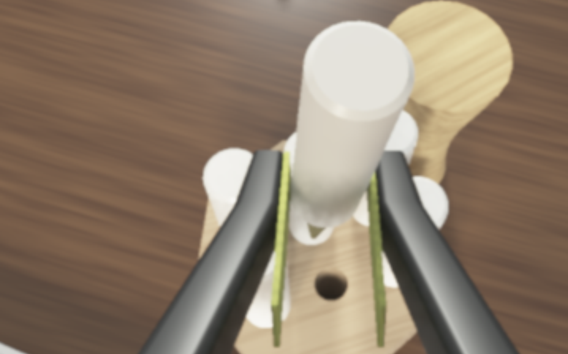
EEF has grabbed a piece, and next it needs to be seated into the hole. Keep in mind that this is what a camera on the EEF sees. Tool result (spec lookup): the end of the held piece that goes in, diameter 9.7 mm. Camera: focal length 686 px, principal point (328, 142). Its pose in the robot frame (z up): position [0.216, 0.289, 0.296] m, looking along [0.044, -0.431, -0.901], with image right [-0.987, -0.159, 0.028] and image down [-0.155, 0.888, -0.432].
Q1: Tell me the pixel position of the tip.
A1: (313, 235)

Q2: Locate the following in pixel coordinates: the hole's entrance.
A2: (331, 284)

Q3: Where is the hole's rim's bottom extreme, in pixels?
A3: (331, 301)

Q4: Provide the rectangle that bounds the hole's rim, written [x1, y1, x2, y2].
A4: [314, 267, 348, 301]

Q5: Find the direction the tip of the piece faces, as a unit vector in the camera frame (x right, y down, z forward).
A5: [-0.09, 0.36, 0.93]

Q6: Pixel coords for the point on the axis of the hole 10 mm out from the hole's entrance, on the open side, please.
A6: (332, 275)

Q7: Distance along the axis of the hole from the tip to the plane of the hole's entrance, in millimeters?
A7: Can't tell exactly when looking along the axis: about 27 to 50 mm. A look from the side would help.

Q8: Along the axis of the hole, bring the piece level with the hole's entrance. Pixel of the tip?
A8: (312, 281)

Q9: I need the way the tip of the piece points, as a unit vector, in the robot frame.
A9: [0.07, -0.06, -1.00]

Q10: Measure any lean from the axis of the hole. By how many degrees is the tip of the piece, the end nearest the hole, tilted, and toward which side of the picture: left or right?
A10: 3.4° to the left

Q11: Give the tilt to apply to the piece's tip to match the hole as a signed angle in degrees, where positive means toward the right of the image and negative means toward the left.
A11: +3.4°

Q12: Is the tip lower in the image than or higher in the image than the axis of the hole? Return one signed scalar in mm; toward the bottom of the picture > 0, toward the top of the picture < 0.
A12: -0.8

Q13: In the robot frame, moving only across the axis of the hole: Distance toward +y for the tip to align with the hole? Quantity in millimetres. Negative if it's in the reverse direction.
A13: -0.1

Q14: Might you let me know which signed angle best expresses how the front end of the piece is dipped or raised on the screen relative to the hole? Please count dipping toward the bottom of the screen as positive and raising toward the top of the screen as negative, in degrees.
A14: -4.2°

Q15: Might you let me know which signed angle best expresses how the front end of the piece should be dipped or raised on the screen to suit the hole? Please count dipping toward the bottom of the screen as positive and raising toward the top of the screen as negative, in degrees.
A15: +4.2°

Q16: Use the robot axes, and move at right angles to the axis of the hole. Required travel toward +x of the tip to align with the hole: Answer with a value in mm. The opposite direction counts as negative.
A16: -5.8

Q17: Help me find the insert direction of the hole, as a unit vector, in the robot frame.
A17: [0.00, 0.00, -1.00]
